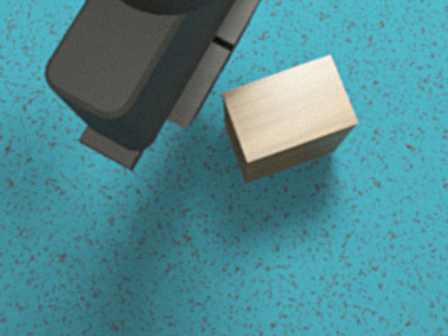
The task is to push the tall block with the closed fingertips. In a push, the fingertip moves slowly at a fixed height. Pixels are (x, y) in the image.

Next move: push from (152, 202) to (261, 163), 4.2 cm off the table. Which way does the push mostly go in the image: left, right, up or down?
right

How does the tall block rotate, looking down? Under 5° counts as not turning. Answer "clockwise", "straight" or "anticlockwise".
anticlockwise
